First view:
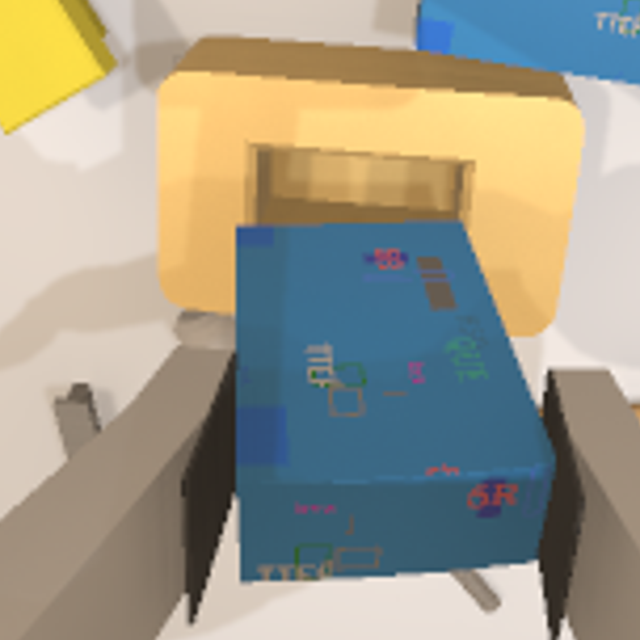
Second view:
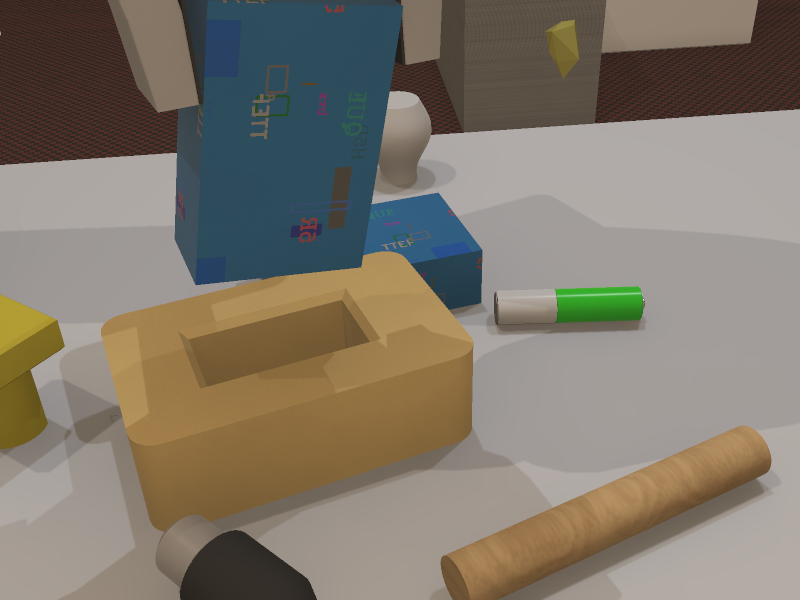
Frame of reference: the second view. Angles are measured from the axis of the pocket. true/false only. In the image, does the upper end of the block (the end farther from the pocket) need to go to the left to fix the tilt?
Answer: true
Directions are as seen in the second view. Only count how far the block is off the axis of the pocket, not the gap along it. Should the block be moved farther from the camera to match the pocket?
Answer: Yes
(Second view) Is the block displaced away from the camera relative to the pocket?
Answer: No
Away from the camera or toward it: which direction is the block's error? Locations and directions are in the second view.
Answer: Toward the camera.
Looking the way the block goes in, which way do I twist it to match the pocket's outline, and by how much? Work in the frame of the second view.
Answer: Clockwise, 2°
